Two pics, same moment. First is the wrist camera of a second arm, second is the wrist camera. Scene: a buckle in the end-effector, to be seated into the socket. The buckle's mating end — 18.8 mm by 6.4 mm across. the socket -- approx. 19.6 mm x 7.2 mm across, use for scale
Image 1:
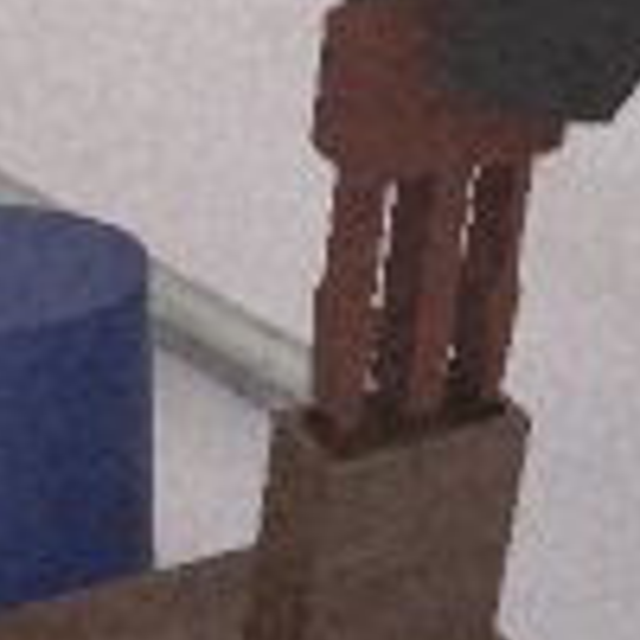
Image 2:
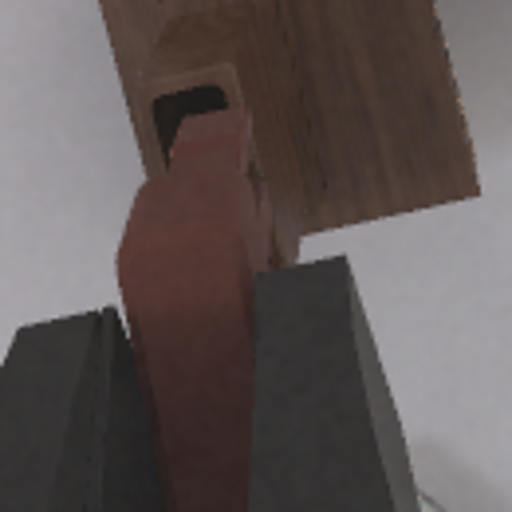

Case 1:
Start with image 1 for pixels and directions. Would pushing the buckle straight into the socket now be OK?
Not yet. Turn the buckle 3 degrees counterclockwise, as seen from its tail end. Move the buckle 2 mm towards the camera. Then slide it straight in.

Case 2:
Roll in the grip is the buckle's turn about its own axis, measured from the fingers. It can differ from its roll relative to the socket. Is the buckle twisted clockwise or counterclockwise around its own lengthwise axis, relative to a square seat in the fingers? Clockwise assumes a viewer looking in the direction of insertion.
clockwise

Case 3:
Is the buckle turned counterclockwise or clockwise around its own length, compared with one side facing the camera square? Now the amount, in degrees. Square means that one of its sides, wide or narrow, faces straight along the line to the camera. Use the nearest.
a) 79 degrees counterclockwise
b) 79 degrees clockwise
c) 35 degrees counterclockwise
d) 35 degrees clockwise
c
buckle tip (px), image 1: [404, 397]
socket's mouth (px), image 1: [404, 413]
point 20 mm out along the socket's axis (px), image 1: [434, 223]
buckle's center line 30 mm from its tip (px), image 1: [443, 103]
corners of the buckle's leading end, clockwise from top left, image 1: [307, 396], [464, 365], [501, 399], [342, 432]
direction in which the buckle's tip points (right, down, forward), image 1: [-0.09, 0.92, 0.38]
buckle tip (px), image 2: [233, 200]
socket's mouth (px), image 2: [211, 191]
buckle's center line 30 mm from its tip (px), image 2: [214, 334]
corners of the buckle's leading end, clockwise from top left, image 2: [181, 118], [248, 105], [286, 283], [219, 296]
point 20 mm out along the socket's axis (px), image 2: [187, 274]
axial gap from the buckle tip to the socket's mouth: 0 mm
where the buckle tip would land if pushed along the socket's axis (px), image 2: [234, 199]
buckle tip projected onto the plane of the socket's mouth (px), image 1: [404, 400]
